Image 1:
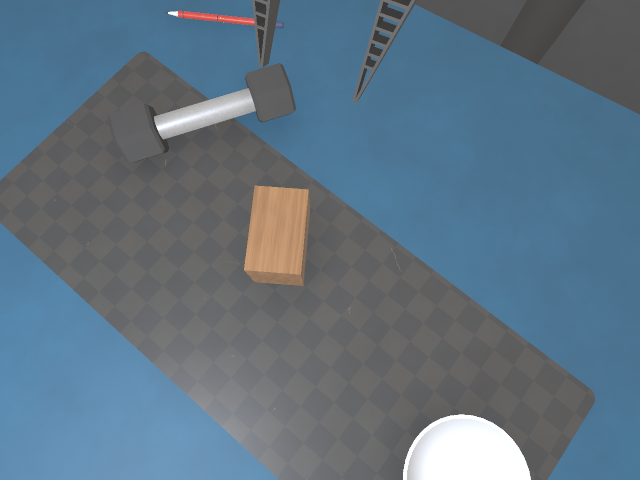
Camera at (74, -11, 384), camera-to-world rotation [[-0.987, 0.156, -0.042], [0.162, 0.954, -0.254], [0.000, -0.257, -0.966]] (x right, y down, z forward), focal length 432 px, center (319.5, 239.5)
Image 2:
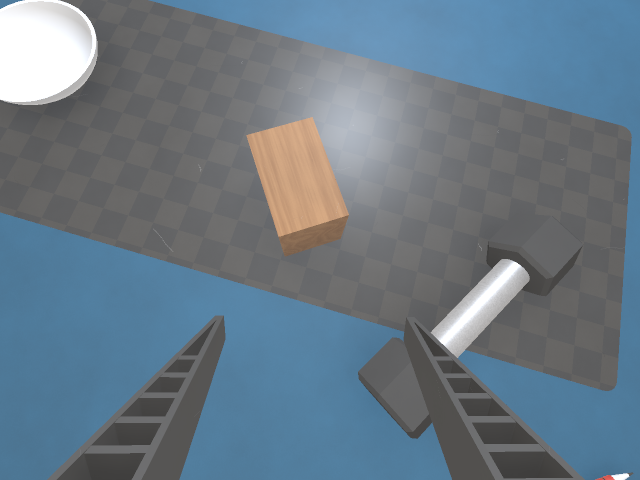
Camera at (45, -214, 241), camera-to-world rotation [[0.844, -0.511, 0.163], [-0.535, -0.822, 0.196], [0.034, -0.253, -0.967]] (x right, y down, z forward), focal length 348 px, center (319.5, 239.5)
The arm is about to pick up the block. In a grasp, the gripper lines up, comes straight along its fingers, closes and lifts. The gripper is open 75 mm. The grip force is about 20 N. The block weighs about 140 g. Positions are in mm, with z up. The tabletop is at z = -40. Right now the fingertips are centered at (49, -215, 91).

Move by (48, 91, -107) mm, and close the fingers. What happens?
It's held firmly, and lifts cleanly.

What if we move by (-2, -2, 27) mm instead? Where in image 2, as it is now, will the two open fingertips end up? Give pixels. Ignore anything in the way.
(205, 335) and (426, 336)

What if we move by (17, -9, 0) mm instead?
(271, 324) and (449, 325)

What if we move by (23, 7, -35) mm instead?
(272, 293) and (414, 294)

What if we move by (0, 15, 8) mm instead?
(202, 295) and (389, 297)
